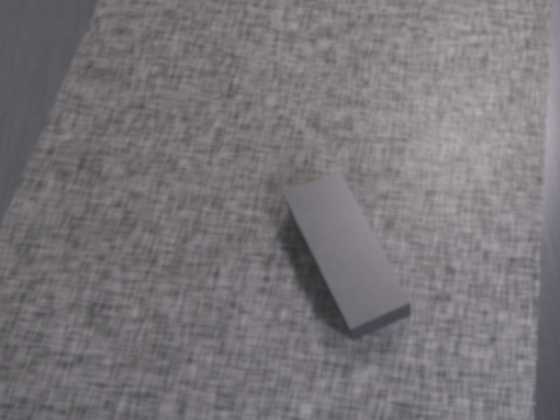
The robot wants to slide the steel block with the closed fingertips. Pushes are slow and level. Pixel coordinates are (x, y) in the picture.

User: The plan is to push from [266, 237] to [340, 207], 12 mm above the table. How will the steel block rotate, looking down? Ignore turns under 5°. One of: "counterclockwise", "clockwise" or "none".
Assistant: clockwise
